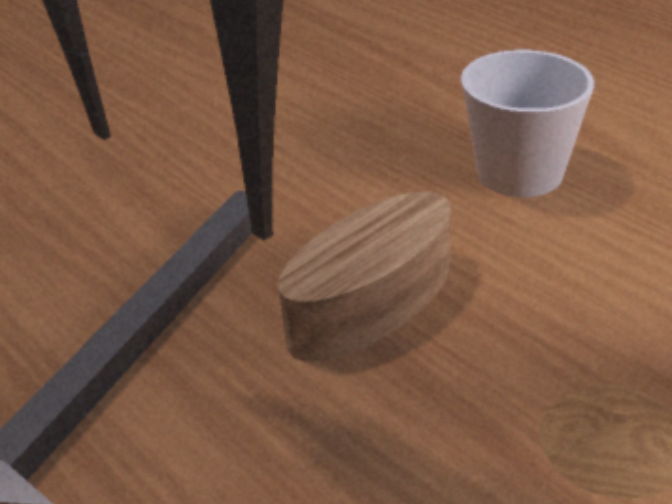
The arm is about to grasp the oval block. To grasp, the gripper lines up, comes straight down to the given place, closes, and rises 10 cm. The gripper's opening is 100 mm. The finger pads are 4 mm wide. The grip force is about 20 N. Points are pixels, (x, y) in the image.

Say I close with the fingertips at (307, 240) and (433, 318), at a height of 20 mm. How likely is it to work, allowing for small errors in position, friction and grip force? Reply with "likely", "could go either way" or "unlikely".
likely
